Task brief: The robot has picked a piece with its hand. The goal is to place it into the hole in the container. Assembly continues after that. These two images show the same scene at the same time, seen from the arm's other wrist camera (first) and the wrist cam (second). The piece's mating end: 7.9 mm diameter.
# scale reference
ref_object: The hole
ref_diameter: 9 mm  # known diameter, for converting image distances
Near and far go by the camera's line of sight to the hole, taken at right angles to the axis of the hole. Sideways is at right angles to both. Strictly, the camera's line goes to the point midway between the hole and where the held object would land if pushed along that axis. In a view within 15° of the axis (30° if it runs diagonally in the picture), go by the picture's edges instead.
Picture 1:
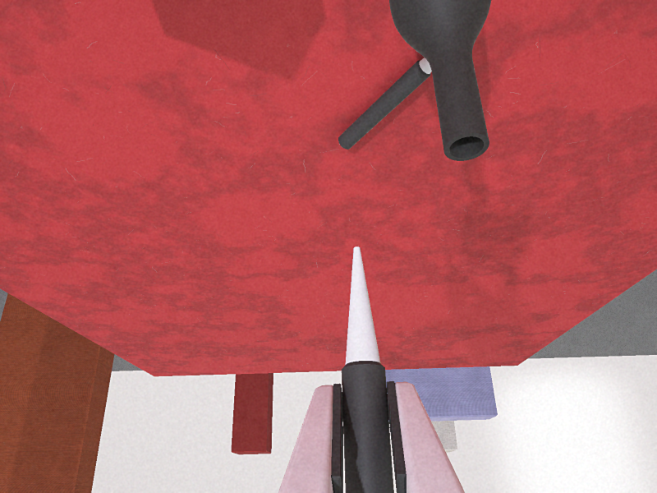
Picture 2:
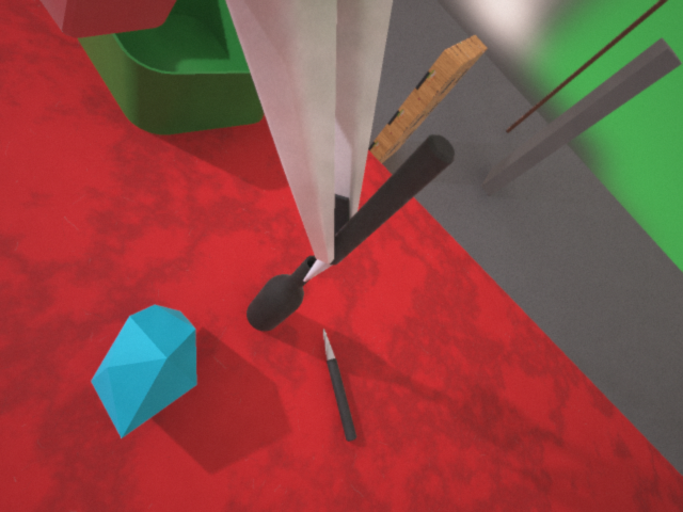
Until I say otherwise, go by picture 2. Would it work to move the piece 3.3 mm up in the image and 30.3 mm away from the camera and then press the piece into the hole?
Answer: Yes. It's already straight, so go ahead.
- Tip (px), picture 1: (356, 248)
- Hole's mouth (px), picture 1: (466, 147)
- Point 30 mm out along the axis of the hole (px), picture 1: (484, 248)
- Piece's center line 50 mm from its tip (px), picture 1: (368, 467)
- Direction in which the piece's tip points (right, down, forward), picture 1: [-0.02, -0.91, 0.42]
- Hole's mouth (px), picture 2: (313, 263)
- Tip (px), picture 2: (305, 280)
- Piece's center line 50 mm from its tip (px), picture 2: (354, 233)
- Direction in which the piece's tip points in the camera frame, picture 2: [-0.48, 0.40, 0.78]
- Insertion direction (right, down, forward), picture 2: [-0.48, 0.40, 0.78]
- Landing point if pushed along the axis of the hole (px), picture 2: (287, 297)
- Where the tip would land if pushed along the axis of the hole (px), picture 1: (352, 158)
